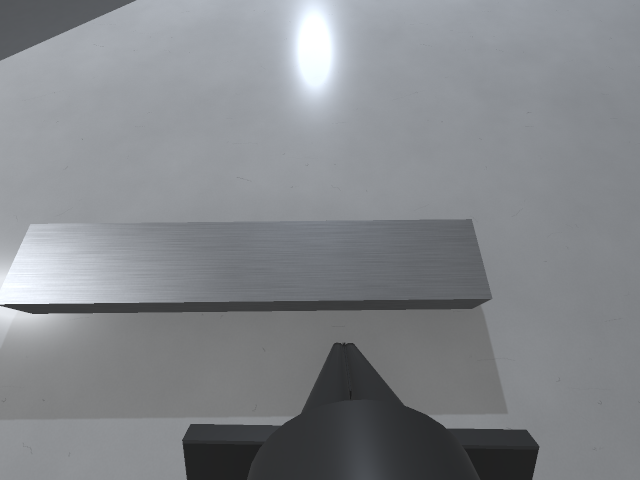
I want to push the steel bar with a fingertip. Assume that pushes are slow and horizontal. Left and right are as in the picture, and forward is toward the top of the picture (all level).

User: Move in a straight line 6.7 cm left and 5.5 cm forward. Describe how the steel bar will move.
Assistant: It slides along with almost no turn.

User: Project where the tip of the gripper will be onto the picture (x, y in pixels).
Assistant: (214, 238)
